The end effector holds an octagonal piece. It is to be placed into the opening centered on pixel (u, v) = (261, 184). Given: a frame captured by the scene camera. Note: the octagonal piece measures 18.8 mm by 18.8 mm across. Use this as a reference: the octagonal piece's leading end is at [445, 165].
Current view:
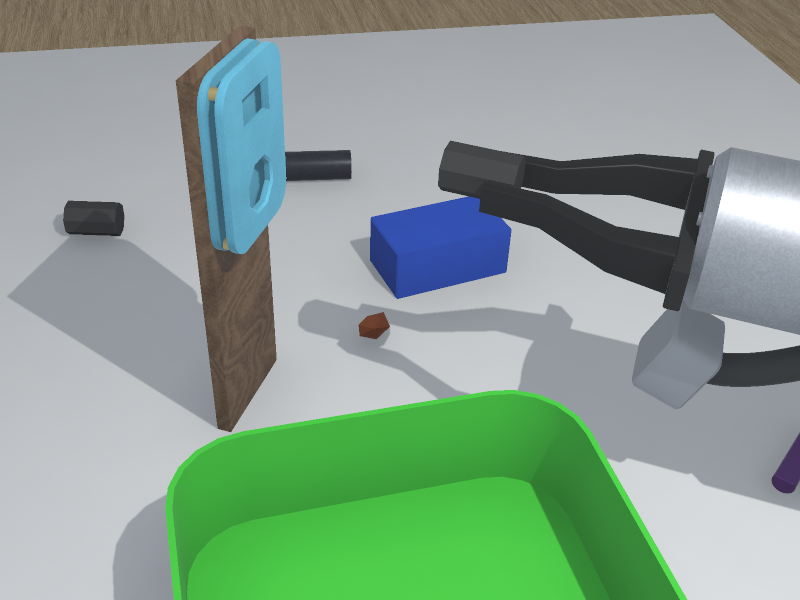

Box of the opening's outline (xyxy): [250, 157, 272, 210]
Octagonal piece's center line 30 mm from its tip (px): [518, 181]
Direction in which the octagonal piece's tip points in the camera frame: [-0.94, -0.24, 0.23]
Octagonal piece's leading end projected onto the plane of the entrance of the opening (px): [274, 134]
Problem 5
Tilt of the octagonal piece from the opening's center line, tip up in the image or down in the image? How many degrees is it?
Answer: Up, 2 deg
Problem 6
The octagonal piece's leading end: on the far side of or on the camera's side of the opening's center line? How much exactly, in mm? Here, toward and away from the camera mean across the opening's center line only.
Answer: Far side, 4.5 mm
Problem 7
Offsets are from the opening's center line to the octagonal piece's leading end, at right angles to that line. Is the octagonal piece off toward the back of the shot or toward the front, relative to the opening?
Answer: Toward the back
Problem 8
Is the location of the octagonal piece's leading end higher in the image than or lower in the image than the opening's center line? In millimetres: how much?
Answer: Higher, 21.3 mm
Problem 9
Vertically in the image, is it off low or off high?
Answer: High
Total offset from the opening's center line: 21.8 mm
